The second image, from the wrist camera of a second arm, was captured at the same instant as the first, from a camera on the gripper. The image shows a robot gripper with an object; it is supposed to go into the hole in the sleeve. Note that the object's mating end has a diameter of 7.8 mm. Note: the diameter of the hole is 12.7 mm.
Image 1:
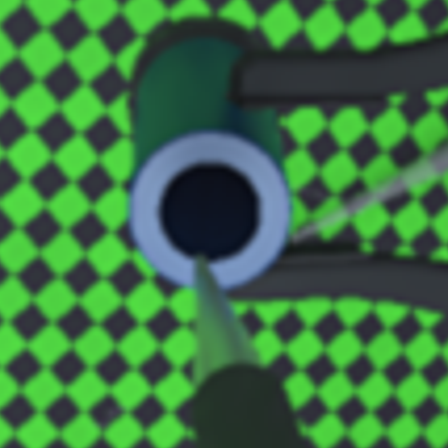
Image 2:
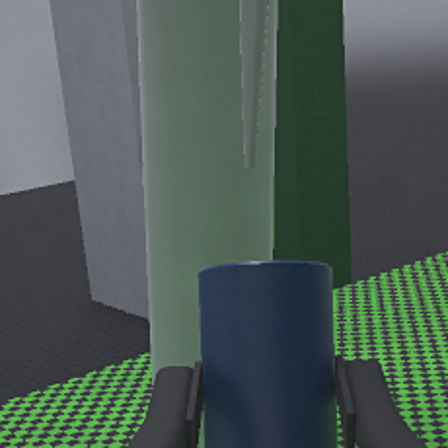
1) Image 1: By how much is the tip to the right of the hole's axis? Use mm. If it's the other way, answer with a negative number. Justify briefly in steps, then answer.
Tip at (200, 262), hole at (210, 212)
Gap along the axis ≈ 15.3 mm
Pushed straight in, it lands at (198, 225)
Its miss has a component of 11.7 px left
Scale that way ≈ 8.31 px/mm
Offset = 11.7 / 8.31 = 1.4 mm
Answer: -1.4
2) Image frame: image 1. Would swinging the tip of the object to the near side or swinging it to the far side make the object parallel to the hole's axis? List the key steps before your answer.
Tip at (200, 262)
50 mm back along its center line: (235, 391)
If it were straight, that would be at (204, 424)
The difference has a component of 30.2 px to the near side
At about 10.24 px/mm, that's 30.2 / 10.24 = 2.9 mm
Its tail end leans asin(2.9 / 50) = 3° that way, so its tip points to the far side
Answer: Near side
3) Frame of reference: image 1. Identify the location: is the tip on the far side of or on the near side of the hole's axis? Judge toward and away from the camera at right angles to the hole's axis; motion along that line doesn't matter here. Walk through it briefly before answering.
Image 1: tip at (200, 262), hole at (210, 212)
Image 2: tip at (249, 168), hole at (264, 269)
Let g be the gap along the axis, d the offset away from image 1's camera, and s the offset to the right in image 1
s ≈ -1.4 mm
In image 1 it looks 5.6 mm out along the axis: 0.27 g + 0.96 d + 0.01 s = 5.6
In image 2 it looks 15.1 mm out along the axis: 0.99 g + 0.01 d + 0.12 s = 15.1
Solving: g = 15.4 mm, d = 1.5 mm
Answer: Far side
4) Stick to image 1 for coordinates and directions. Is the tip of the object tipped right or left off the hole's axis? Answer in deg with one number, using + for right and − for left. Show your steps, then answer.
Tip at (200, 262)
50 mm back along its center line: (235, 391)
If it were straight, that would be at (204, 424)
The difference has a component of 31.8 px right
At about 10.94 px/mm, that's 31.8 / 10.94 = 2.9 mm
Its tail end leans asin(2.9 / 50) = 3° that way, so its tip points left
Answer: -3
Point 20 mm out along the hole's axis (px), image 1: (212, 261)
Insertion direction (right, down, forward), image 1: [-0.01, -0.42, 0.91]
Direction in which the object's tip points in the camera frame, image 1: [-0.07, -0.37, 0.93]
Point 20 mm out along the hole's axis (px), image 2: (259, 134)
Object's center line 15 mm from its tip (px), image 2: (252, 66)
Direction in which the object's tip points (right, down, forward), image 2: [-0.03, 1.00, 0.05]
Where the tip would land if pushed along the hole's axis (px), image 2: (253, 270)
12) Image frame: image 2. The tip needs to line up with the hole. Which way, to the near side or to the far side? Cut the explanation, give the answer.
Near side
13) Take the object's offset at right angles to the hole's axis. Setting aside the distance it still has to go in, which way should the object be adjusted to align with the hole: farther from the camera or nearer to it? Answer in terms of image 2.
Nearer
